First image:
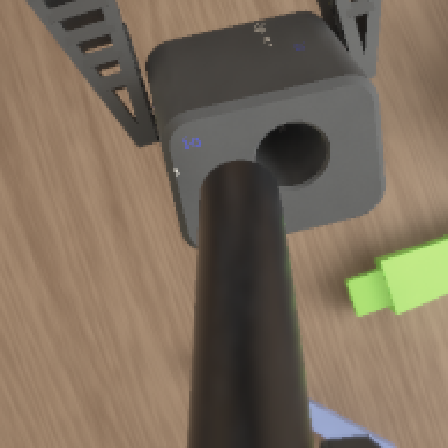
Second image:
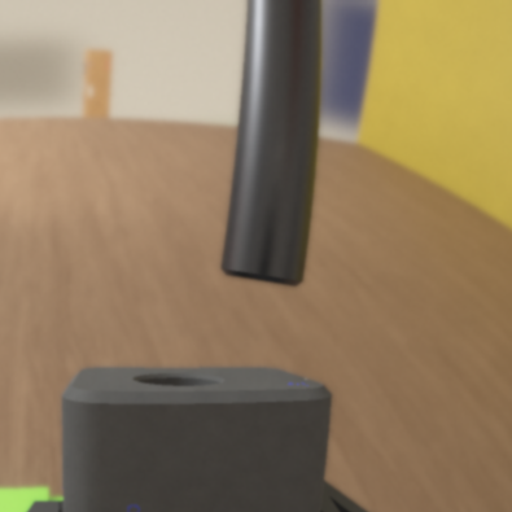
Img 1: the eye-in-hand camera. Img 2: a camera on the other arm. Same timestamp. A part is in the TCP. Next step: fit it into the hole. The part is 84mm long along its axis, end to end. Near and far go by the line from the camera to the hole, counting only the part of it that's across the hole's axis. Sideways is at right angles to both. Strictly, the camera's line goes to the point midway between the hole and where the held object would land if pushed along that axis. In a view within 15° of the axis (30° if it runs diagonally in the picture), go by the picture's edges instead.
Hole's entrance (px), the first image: (292, 156)
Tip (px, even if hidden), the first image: (239, 193)
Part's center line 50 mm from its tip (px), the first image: (247, 360)
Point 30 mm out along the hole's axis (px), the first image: (329, 238)
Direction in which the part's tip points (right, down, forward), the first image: [0.12, -0.35, 0.93]
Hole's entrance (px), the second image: (178, 379)
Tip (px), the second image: (260, 281)
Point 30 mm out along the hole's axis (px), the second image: (179, 215)
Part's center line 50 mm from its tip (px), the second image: (284, 22)
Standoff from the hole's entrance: 17.6 mm
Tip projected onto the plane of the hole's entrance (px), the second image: (259, 382)
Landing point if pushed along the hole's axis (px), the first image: (224, 148)
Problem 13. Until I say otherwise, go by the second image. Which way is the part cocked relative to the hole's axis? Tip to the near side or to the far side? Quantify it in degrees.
Far side, 5.1 degrees
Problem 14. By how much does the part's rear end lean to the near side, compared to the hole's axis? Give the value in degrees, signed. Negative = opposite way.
5.1
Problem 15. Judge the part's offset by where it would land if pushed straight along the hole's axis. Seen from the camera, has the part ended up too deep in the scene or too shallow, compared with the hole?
Too shallow
